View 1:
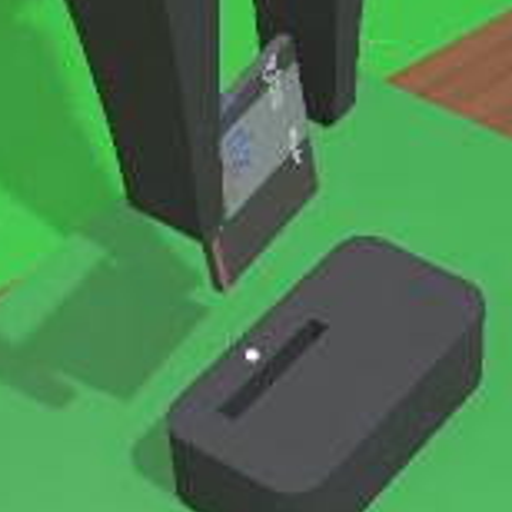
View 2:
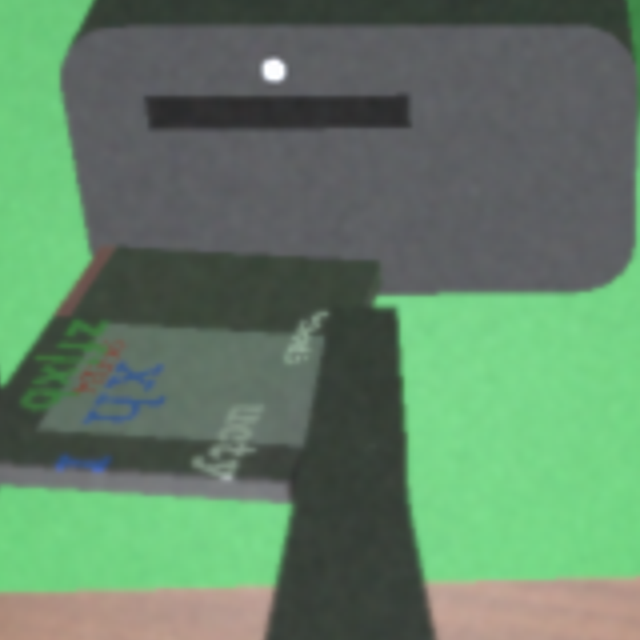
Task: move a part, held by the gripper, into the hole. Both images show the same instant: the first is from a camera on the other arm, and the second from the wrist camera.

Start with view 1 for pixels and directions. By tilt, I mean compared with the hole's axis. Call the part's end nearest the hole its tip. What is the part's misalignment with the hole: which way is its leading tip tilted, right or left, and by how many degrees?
Right, 5 degrees
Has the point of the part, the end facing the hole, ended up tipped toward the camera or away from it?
Away from it
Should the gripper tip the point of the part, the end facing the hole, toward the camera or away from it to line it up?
Toward the camera
